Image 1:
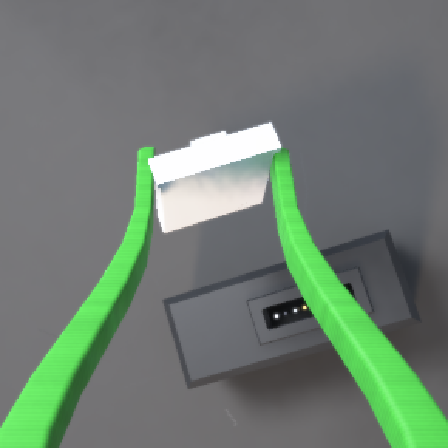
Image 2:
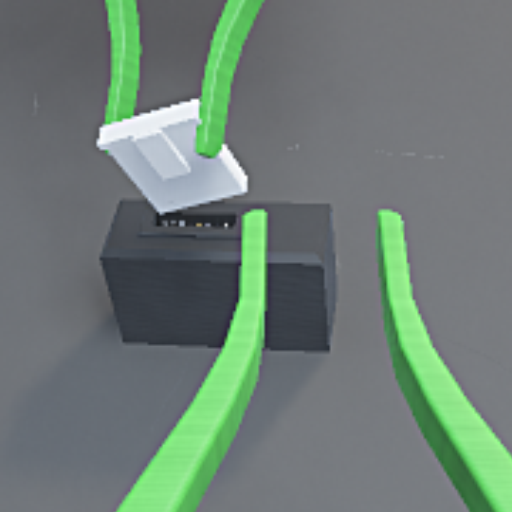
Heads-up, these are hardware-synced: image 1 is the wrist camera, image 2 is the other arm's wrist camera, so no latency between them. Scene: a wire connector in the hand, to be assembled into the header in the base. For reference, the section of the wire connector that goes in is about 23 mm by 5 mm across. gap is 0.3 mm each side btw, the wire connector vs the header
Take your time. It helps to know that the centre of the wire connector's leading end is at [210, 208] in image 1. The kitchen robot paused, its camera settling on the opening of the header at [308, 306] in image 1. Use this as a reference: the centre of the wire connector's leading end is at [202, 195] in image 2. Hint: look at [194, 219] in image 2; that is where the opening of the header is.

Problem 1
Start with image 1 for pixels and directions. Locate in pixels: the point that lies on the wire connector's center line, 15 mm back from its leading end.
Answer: [212, 181]
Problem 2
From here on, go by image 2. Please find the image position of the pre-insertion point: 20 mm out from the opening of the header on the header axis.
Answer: [184, 164]
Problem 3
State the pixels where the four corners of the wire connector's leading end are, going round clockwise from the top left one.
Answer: [161, 198], [247, 176], [246, 193], [159, 214]
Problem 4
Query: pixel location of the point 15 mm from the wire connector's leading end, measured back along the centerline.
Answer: [174, 157]
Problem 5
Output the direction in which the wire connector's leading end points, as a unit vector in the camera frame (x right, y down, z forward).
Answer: [0.39, 0.54, 0.74]
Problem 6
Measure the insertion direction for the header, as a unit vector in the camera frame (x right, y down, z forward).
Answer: [0.08, 0.72, 0.69]
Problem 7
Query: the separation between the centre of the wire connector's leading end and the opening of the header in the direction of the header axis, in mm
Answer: 32.1 mm
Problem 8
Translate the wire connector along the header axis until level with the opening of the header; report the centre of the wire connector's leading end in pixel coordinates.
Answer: [219, 290]
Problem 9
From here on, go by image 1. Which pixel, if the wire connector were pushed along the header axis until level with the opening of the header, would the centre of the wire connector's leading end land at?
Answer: [233, 219]
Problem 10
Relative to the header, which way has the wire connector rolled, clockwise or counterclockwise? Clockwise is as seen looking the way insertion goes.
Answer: counterclockwise
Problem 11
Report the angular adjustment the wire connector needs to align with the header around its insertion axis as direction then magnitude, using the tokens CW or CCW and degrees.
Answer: CW 3
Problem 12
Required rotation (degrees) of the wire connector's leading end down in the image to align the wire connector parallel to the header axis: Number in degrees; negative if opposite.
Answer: -16
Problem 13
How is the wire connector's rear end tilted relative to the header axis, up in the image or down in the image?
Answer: up
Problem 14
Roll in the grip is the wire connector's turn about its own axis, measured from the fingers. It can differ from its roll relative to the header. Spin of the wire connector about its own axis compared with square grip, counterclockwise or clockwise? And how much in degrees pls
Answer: counterclockwise, 18°
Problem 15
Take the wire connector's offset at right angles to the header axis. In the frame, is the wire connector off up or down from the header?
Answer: up
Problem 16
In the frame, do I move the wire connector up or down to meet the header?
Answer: down
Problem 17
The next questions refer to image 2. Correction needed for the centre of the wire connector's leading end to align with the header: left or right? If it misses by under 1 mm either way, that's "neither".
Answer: left
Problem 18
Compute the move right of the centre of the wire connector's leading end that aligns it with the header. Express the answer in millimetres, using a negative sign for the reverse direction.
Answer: -3.3
